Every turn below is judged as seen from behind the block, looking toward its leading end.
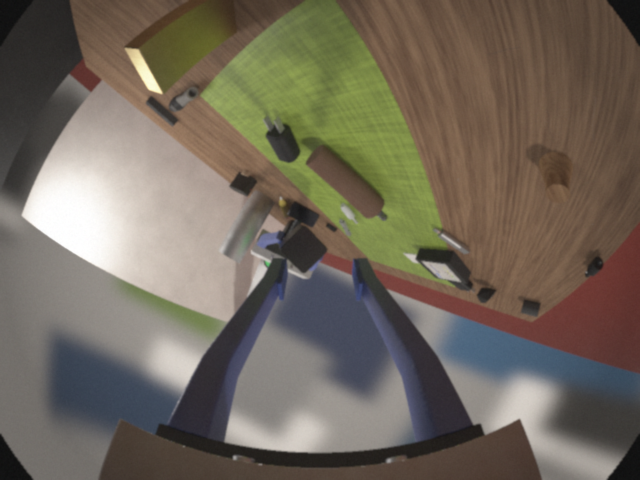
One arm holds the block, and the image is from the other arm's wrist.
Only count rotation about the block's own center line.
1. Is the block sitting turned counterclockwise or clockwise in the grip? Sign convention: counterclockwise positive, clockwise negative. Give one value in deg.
18.6

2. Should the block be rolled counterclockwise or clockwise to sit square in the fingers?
Clockwise
